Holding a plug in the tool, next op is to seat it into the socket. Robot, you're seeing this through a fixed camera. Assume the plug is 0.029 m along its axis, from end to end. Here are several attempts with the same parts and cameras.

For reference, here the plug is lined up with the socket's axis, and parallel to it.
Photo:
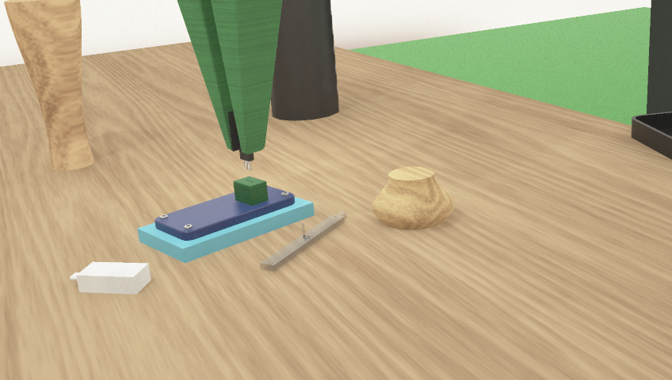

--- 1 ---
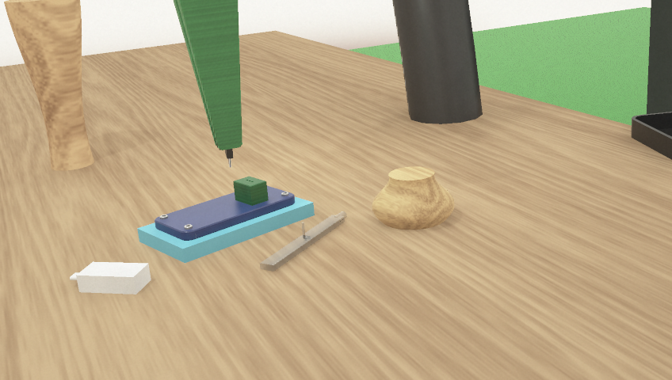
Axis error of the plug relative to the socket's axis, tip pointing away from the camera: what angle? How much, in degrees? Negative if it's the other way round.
9
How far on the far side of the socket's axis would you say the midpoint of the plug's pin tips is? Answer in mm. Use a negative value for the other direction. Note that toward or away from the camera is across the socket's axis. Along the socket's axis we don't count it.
3
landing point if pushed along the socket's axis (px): (231, 181)

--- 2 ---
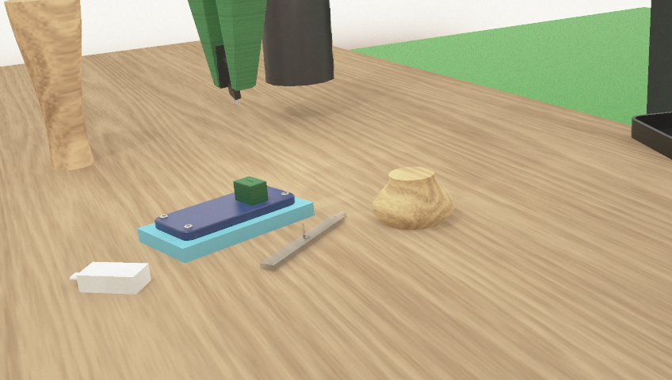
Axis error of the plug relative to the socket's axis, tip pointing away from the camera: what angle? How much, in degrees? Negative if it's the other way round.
17
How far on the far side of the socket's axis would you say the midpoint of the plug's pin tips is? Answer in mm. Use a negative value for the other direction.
-2
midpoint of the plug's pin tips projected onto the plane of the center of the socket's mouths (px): (246, 182)

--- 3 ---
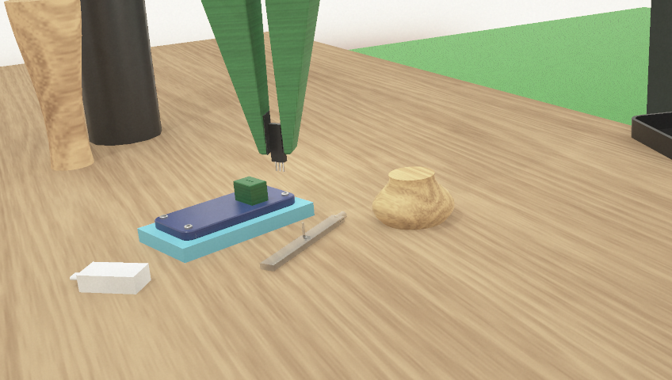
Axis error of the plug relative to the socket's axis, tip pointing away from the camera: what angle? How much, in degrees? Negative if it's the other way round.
0
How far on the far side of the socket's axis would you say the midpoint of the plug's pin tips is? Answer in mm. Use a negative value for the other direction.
3
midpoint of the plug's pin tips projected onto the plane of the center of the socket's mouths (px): (280, 176)

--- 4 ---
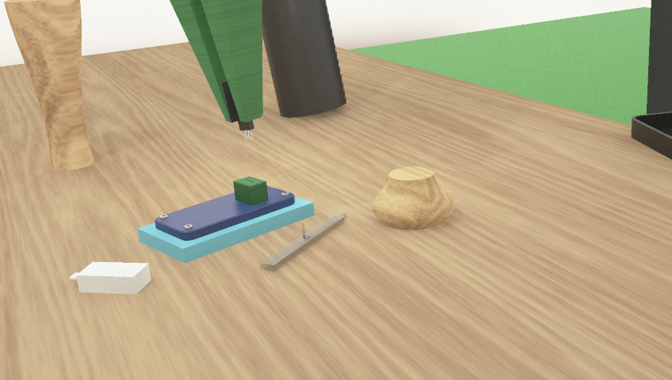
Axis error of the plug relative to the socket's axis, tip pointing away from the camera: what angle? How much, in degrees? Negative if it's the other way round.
-4
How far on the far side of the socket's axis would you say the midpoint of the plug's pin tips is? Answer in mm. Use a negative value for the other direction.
2
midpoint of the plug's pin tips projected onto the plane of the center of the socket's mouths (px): (254, 179)

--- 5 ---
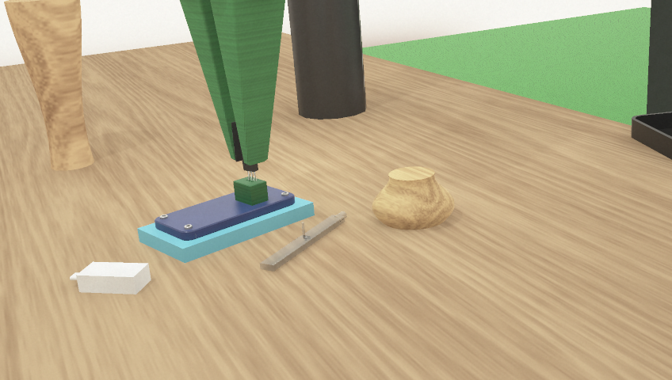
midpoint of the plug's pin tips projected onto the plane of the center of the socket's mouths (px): (252, 180)

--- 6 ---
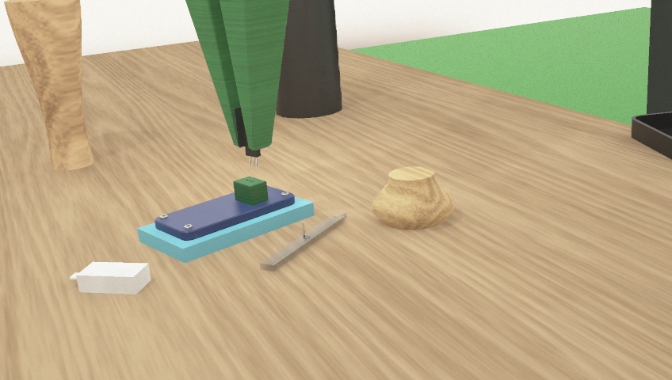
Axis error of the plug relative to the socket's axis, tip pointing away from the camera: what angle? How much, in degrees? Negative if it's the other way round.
2
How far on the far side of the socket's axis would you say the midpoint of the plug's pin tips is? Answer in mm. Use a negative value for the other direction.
8
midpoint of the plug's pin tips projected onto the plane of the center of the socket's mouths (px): (255, 176)

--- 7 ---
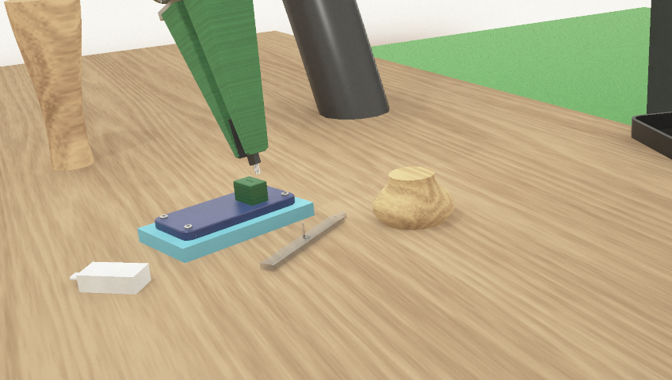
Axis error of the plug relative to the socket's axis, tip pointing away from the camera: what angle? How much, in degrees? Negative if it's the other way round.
-17
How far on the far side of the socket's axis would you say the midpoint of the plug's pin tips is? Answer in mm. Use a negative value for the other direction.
-3
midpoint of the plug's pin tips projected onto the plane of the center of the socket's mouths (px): (259, 181)
